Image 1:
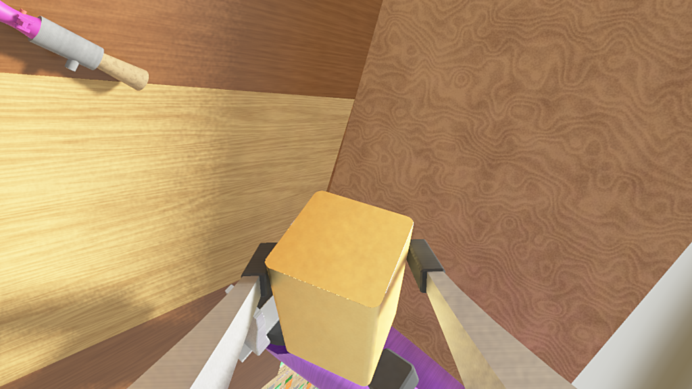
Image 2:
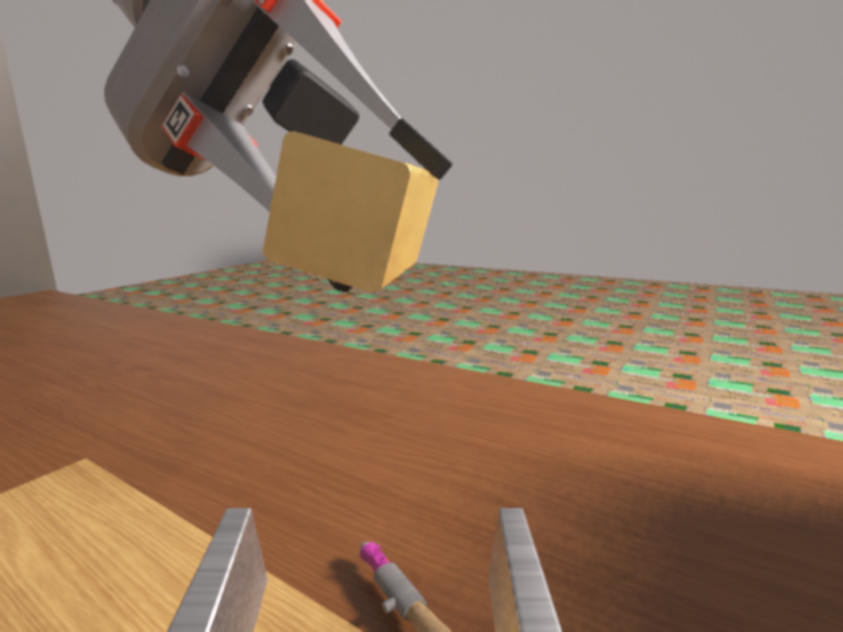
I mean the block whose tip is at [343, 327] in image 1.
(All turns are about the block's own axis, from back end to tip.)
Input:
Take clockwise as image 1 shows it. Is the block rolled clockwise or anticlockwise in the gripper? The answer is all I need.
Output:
clockwise
